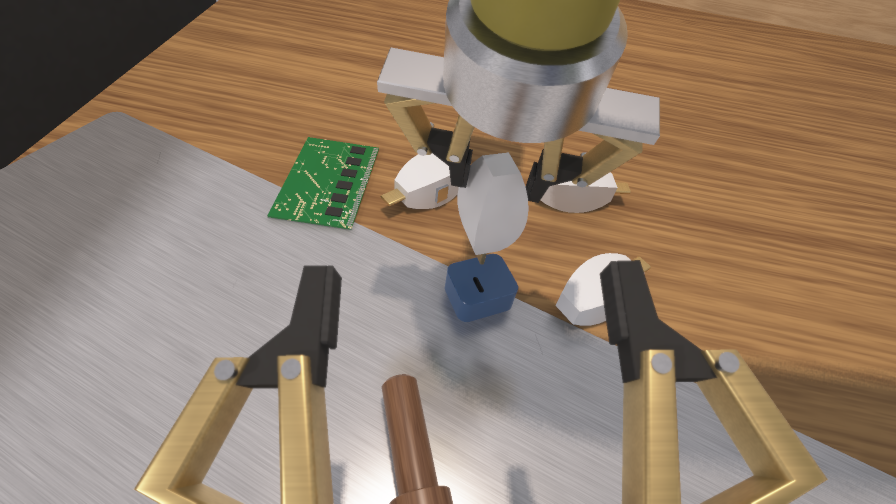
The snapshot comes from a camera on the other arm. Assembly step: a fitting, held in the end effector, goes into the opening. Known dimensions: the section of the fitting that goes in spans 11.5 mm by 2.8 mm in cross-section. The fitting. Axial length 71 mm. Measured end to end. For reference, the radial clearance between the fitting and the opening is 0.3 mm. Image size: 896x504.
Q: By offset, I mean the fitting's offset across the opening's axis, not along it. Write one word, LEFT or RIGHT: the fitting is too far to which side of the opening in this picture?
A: LEFT
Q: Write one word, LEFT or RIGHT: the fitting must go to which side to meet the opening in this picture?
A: RIGHT
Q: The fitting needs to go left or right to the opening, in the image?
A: Right
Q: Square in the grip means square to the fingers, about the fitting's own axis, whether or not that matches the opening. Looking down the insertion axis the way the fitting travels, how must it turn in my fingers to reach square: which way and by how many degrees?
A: Clockwise, 28 degrees
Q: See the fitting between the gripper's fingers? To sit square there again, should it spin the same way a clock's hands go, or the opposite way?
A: It should spin the same way as a clock's hands, by 28°.
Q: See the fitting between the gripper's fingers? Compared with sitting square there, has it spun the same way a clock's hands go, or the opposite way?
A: It has spun the opposite way to a clock's hands, by 28°.
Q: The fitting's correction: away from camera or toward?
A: Toward the camera.
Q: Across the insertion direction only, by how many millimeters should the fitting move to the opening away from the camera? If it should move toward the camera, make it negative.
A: -12 mm
